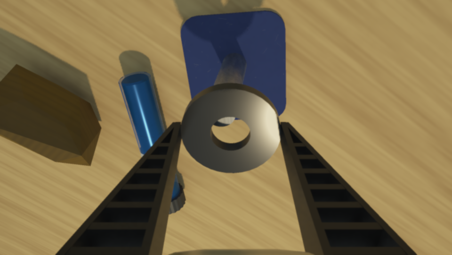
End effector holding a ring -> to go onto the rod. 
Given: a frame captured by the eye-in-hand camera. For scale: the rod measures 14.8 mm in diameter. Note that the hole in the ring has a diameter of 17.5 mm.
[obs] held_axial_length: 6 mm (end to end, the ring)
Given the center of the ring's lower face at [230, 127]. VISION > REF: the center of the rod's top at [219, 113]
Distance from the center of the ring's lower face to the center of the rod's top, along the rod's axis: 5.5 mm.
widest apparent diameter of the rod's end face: 32 px
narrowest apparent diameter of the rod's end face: 27 px
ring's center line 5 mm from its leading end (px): [230, 133]
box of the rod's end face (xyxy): [204, 98, 235, 126]
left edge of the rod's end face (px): [204, 109]
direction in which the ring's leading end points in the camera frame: [0.05, -0.53, 0.84]
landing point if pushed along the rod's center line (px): [232, 120]
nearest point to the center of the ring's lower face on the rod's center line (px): [217, 119]

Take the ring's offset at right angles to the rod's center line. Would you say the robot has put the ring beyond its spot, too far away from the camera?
Yes

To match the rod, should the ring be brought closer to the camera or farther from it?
Closer

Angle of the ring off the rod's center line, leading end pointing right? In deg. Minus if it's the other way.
-5
